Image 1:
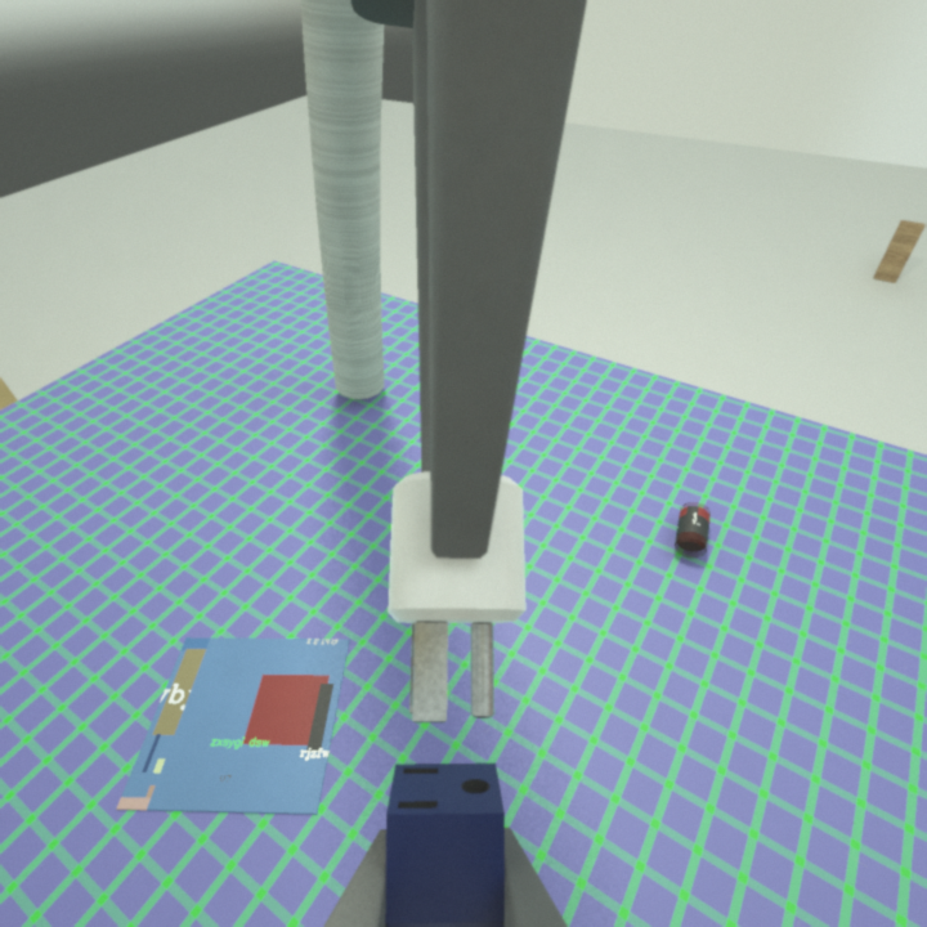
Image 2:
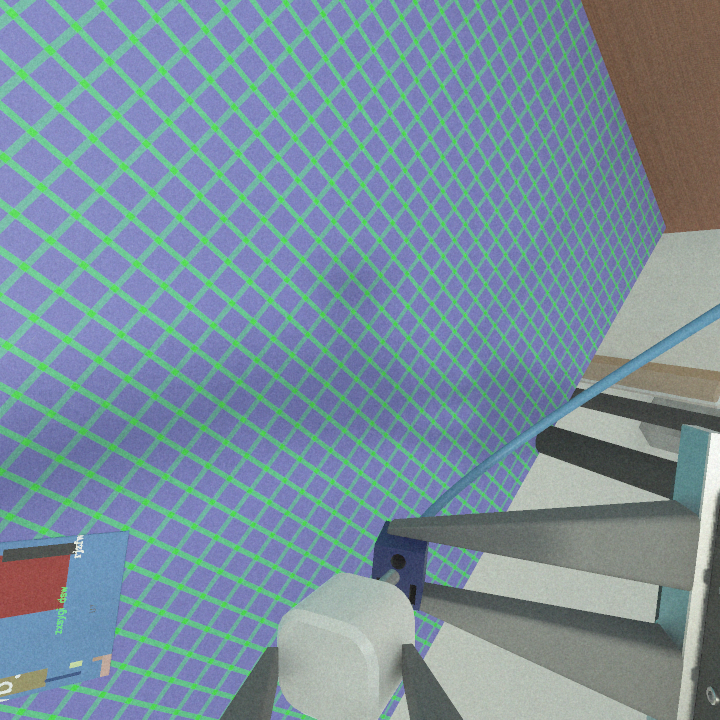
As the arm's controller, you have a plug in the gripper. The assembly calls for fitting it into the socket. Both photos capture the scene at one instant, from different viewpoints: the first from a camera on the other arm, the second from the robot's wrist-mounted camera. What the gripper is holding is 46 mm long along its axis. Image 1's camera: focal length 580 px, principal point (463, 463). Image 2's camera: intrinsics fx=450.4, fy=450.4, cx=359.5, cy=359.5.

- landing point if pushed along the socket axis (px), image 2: (399, 574)
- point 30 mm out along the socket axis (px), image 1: (446, 631)
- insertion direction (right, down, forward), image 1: [0.00, 1.00, -0.04]
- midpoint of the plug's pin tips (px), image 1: (453, 717)

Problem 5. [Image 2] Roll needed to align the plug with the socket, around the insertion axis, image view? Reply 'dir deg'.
cw 6

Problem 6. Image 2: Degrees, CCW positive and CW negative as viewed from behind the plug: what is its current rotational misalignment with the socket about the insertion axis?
6°
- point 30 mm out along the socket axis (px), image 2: (382, 624)
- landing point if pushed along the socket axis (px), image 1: (452, 788)
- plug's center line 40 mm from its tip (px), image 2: (333, 660)
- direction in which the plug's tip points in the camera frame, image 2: [0.46, 0.02, 0.89]
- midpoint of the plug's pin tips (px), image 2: (393, 593)
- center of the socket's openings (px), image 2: (396, 577)

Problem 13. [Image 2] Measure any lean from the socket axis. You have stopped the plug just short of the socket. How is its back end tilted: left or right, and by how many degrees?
Left, 14°

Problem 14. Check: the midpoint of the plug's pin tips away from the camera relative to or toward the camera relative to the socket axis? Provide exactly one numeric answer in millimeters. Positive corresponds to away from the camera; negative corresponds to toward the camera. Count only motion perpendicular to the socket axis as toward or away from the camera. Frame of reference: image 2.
-1.6
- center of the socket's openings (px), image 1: (445, 786)

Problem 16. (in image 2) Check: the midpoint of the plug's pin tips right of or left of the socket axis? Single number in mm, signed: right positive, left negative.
0.6

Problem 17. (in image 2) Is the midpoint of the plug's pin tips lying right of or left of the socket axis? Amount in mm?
right, 0.6 mm

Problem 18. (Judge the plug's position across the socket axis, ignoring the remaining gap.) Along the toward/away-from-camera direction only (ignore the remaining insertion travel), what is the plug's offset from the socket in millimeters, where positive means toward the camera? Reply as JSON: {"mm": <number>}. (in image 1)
{"mm": 0.9}

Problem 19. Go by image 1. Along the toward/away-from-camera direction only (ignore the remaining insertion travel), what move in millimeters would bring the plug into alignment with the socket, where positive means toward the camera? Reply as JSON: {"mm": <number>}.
{"mm": -0.9}
